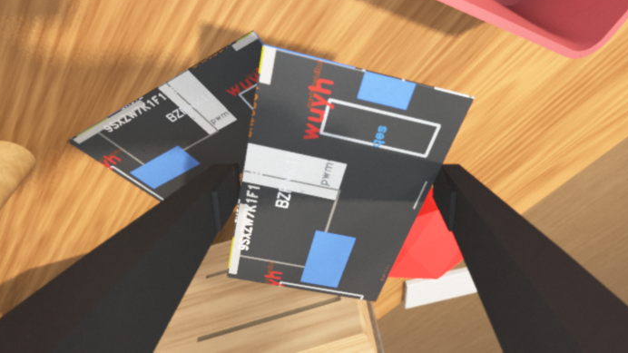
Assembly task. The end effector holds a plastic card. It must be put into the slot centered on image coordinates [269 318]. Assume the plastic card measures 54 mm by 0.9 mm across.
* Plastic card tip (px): x=303, y=289
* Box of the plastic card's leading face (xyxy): [230, 275, 372, 301]
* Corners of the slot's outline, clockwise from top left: x=198, y=336, x=339, y=295, x=340, y=300, x=197, y=342
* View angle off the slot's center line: 29.5°
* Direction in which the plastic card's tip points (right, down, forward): [-0.26, 0.86, 0.45]
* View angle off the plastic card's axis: 35.1°
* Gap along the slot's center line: 12 mm
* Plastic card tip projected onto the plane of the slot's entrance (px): x=311, y=302
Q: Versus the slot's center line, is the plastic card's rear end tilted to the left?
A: No
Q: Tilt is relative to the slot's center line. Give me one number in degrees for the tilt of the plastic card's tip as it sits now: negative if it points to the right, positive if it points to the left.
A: +25.5°
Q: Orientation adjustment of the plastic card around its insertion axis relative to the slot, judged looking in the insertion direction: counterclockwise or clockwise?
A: counterclockwise
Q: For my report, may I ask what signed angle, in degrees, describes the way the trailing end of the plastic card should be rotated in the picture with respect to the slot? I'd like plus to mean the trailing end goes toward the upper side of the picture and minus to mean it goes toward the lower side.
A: -10.7°
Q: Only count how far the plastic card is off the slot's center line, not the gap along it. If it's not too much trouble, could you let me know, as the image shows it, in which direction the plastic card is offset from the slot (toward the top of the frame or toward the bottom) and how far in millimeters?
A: Toward the top of the frame, 4 mm
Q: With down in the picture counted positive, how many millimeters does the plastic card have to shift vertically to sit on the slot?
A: 4 mm
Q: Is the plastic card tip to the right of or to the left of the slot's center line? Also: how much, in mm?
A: 16 mm right
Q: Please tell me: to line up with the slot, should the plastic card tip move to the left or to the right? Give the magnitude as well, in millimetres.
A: 16 mm left
